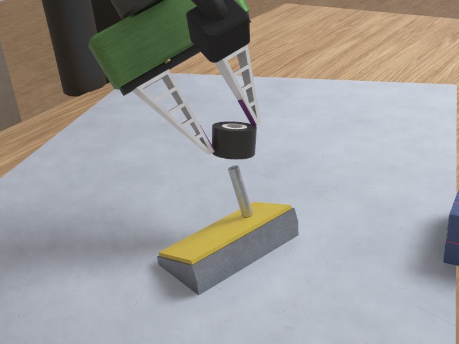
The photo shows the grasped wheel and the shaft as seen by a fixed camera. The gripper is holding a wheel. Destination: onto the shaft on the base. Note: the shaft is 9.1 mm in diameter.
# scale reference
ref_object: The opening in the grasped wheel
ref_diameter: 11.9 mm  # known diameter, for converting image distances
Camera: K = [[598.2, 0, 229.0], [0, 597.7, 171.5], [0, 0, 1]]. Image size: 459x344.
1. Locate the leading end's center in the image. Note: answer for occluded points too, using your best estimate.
(233, 153)
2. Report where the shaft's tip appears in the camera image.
(233, 167)
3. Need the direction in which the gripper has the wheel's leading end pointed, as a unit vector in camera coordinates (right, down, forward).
[-0.05, 0.96, 0.29]
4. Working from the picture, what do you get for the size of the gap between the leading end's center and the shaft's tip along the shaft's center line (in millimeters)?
11 mm
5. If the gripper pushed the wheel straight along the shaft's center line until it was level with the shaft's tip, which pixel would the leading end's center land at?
(237, 167)
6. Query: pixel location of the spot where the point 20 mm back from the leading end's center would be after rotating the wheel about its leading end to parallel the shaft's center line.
(225, 129)
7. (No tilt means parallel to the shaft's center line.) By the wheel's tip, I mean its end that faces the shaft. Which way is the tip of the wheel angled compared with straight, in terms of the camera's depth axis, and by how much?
Away from the camera, 5°
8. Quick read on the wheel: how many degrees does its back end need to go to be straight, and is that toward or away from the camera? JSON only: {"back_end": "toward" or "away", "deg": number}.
{"back_end": "away", "deg": 5}
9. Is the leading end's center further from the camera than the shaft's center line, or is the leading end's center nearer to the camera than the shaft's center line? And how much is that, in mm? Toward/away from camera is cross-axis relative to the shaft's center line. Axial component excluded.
Hard to tell from this view: probably between 16 mm nearer and 0 mm. A closer look or another angle would help.
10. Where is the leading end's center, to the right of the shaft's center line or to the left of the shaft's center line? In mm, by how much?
right, 3 mm
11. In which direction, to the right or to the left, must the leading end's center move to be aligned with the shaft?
left
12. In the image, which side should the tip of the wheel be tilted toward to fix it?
Right
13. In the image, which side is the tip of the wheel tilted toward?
Left
